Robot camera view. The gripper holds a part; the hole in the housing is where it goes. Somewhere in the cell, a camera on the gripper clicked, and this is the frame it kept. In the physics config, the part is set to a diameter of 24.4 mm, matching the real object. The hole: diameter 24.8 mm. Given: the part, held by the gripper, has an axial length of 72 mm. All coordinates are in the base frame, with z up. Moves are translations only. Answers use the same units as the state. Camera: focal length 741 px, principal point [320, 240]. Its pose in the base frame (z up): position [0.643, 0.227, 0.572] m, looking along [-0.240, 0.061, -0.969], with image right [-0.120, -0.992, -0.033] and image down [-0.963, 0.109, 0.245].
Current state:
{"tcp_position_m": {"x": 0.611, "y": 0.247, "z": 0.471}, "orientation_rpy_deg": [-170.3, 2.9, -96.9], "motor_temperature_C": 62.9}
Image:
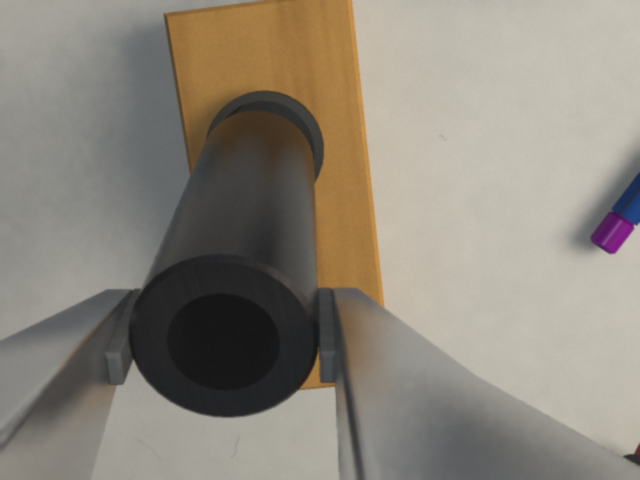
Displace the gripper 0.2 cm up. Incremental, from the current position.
{"x": 0.000, "y": 0.000, "z": 0.002}
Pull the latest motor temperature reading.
62.9 C
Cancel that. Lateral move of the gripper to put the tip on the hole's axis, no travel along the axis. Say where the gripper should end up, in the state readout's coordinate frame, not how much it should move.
{"x": 0.611, "y": 0.248, "z": 0.471}
